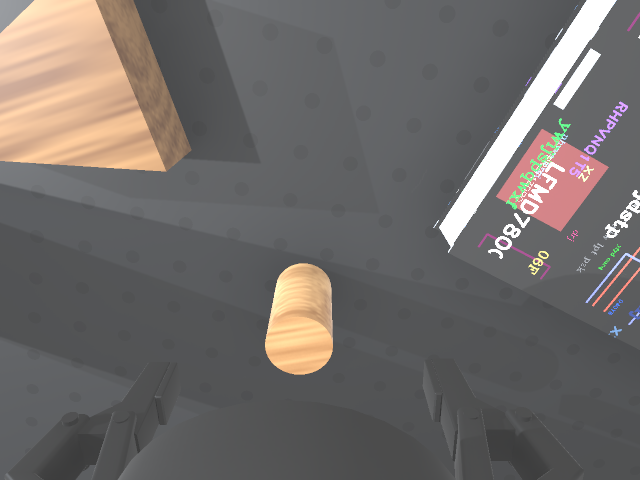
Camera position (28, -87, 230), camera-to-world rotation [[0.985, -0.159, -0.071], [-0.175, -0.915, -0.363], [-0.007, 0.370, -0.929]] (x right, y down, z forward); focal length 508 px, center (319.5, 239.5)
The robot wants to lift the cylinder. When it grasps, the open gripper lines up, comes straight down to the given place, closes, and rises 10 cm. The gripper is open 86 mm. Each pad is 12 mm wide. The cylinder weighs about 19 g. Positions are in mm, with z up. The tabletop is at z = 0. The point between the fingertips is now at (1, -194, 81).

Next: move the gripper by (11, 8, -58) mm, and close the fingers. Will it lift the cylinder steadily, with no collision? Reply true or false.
false

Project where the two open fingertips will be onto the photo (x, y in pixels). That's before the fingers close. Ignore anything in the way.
(230, 277) and (421, 274)

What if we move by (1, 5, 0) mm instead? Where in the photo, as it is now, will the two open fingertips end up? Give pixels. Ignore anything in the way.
(178, 364) and (424, 361)

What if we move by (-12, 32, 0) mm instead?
(117, 301) and (376, 297)
